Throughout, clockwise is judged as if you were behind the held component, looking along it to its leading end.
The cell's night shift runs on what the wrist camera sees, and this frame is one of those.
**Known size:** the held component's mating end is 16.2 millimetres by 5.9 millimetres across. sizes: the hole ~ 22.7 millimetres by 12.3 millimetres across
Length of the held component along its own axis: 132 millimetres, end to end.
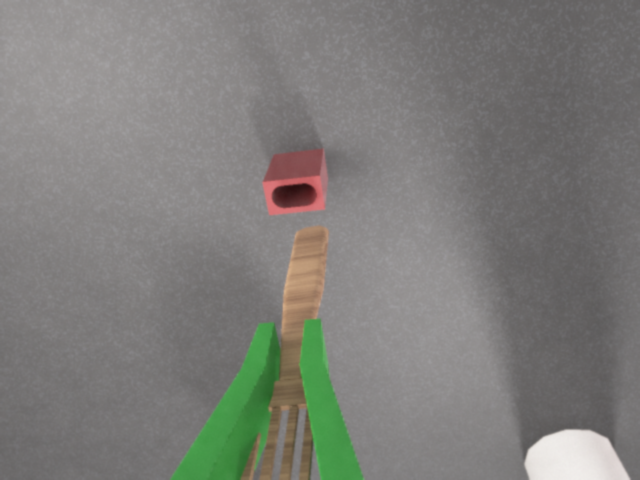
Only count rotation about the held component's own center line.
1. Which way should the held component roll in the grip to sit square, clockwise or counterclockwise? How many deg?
5 deg clockwise

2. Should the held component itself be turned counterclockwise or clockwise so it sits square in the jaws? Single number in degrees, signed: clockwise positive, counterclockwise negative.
5
